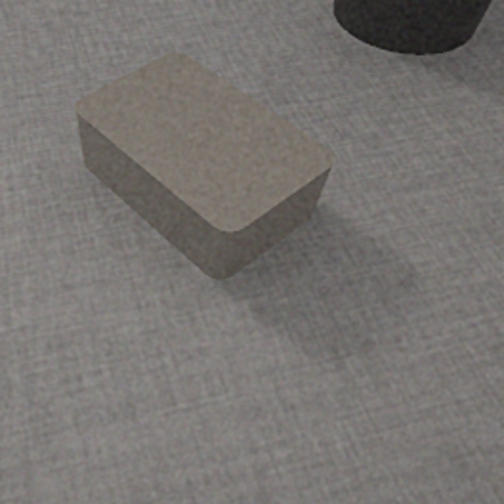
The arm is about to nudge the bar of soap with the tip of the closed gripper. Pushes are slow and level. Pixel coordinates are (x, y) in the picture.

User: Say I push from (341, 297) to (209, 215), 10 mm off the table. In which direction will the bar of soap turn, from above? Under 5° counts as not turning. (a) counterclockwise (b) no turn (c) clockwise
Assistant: c
